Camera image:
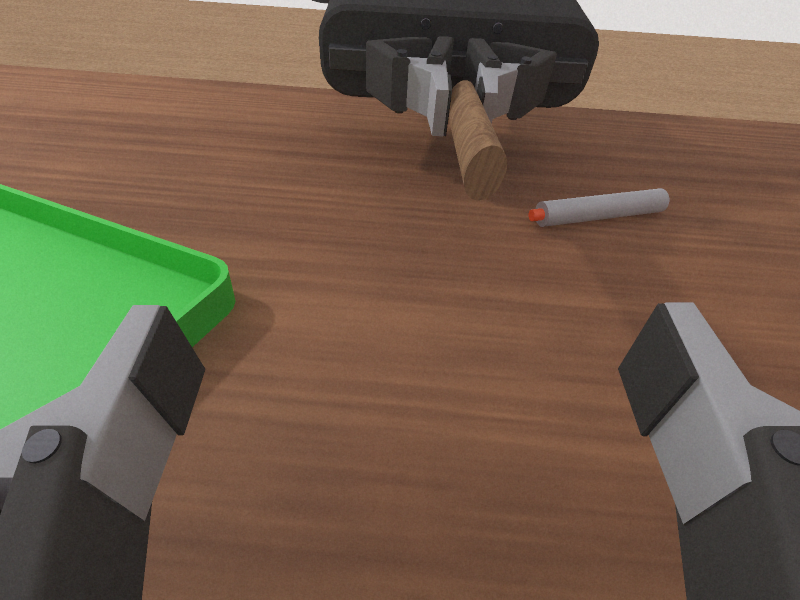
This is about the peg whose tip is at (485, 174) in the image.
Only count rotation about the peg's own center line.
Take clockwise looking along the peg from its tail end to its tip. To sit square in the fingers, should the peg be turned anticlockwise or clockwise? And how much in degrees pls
13.0 degrees clockwise
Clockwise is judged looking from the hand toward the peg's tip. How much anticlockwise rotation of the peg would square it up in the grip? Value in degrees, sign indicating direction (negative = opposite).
-13.0
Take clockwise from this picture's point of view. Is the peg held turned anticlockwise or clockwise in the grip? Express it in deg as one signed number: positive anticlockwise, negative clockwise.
-13.0
